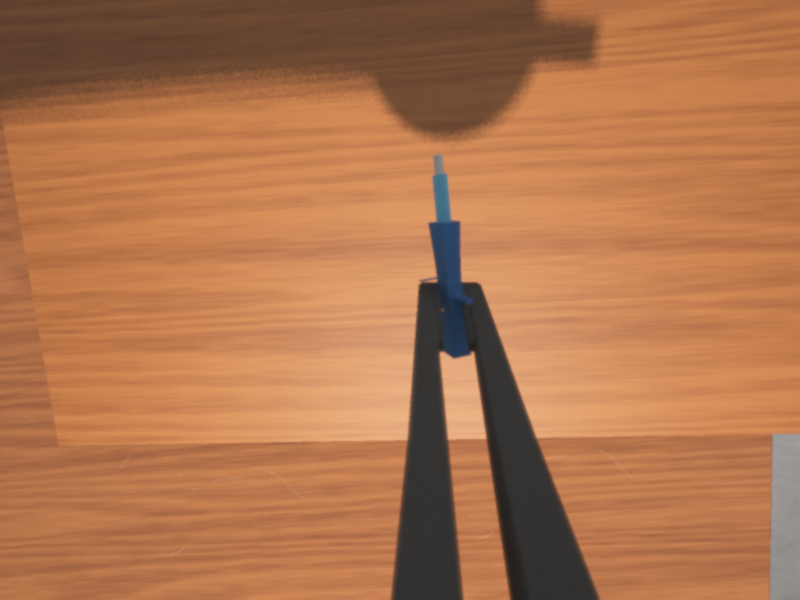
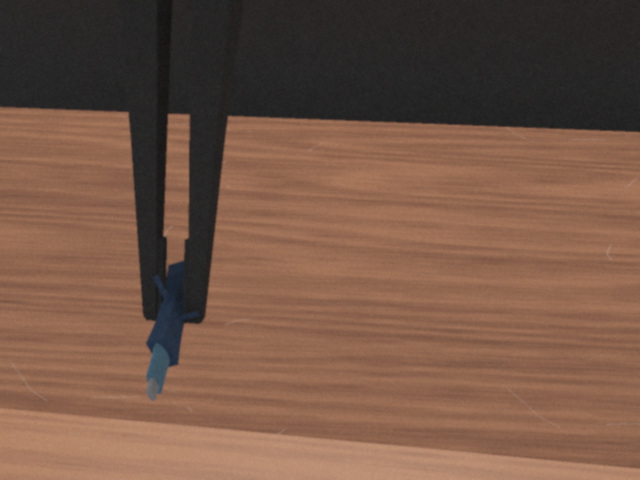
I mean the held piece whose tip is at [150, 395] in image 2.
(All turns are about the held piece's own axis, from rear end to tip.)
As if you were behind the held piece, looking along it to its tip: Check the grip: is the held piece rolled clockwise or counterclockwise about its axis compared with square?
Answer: clockwise
